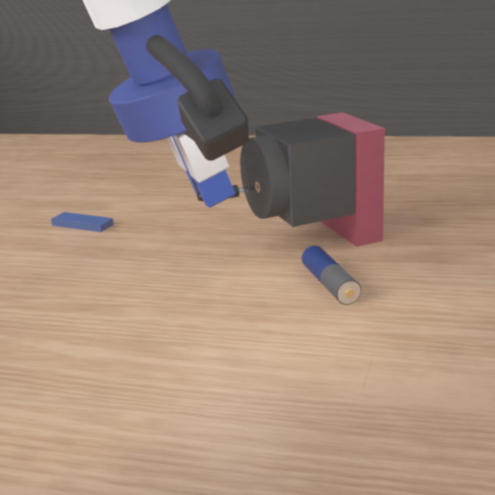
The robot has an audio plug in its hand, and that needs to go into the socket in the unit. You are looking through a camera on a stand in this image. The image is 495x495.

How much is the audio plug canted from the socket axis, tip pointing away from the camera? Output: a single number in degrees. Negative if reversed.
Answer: 2

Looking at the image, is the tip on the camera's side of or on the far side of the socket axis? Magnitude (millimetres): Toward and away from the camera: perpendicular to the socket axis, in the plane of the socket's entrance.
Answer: camera's side, 0.1 mm
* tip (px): [254, 188]
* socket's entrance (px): [257, 186]
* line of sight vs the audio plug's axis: 68°
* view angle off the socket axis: 70°
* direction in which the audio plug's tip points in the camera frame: [0.92, -0.17, 0.35]
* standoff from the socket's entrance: 3.1 mm
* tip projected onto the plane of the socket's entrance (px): [257, 187]
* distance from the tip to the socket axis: 0.5 mm
